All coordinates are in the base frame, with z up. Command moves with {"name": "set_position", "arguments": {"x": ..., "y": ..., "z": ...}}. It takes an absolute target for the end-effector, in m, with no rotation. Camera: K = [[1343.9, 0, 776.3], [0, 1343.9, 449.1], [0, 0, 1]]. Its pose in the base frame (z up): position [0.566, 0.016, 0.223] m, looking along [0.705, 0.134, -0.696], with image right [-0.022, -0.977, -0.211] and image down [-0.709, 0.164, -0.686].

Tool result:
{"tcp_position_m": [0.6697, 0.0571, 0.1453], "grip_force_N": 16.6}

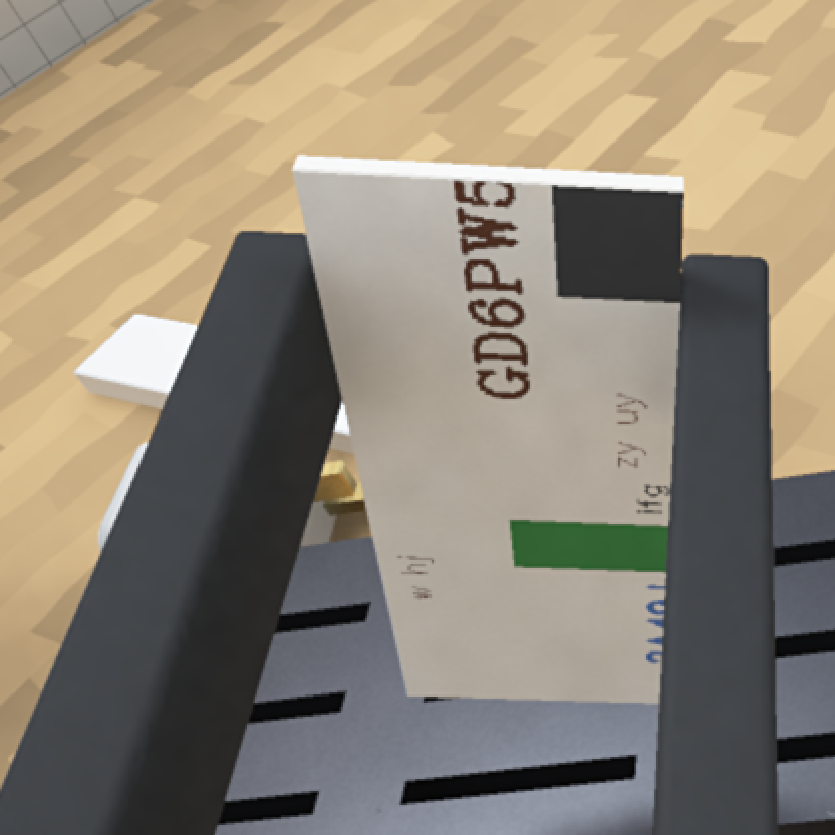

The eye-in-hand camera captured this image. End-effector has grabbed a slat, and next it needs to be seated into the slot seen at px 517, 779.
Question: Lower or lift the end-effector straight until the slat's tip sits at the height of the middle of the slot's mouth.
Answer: {"name": "set_position", "arguments": {"x": 0.6697, "y": 0.0571, "z": 0.1242}}
